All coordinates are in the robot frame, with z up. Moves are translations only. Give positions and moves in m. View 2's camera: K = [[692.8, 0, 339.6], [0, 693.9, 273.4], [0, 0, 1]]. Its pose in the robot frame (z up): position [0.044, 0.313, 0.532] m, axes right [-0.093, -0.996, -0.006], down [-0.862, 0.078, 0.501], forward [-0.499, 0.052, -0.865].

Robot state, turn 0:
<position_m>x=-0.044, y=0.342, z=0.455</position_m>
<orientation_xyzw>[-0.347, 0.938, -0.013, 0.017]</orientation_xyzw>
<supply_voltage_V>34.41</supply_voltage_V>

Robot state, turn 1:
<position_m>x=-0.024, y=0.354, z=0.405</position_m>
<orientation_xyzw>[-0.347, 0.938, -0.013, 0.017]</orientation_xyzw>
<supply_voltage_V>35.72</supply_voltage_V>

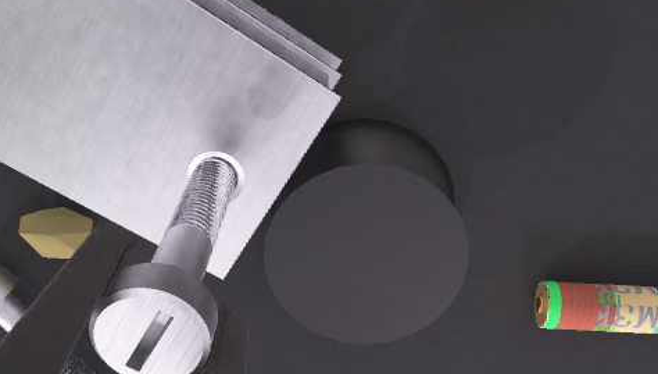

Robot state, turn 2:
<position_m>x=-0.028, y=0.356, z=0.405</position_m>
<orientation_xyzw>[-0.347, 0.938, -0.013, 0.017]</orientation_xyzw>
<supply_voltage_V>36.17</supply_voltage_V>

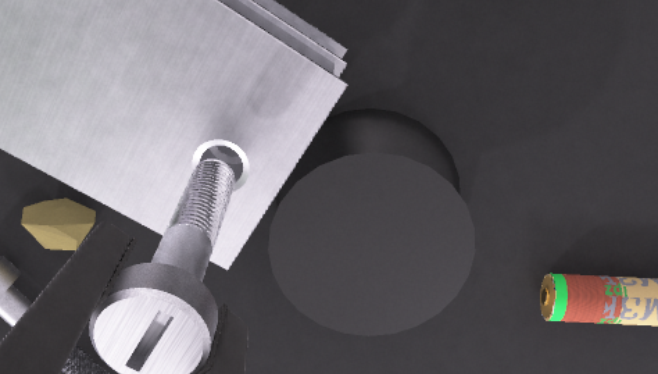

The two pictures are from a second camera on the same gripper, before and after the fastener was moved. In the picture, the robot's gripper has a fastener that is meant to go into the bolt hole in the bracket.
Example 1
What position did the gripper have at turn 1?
x=-0.024, y=0.354, z=0.405
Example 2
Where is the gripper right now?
x=-0.028, y=0.356, z=0.405
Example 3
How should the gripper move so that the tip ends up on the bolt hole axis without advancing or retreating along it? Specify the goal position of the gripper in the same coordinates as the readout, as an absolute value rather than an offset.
x=-0.030, y=0.356, z=0.405
